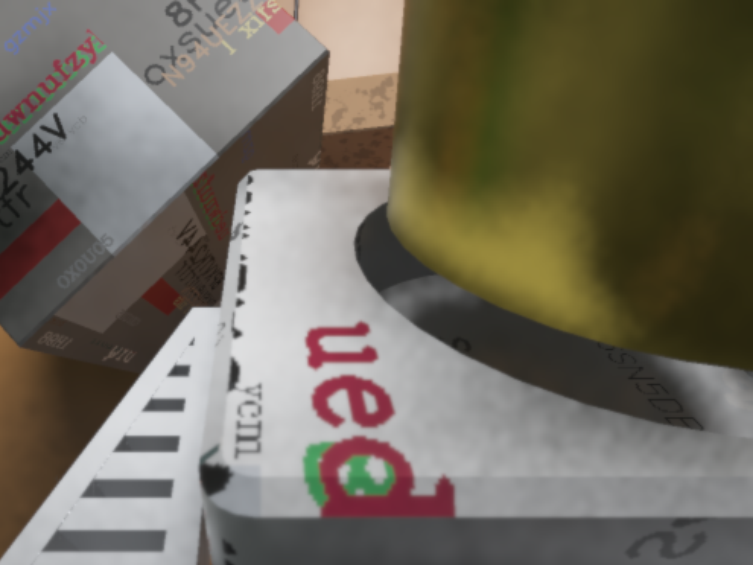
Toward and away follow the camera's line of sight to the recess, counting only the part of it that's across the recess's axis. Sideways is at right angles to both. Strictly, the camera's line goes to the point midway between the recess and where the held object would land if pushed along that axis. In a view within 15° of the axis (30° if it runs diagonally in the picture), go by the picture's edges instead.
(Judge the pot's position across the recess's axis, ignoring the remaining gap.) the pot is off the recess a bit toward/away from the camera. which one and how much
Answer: toward, 1 mm
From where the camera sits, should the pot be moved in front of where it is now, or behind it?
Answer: behind
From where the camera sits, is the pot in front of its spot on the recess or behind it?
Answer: in front
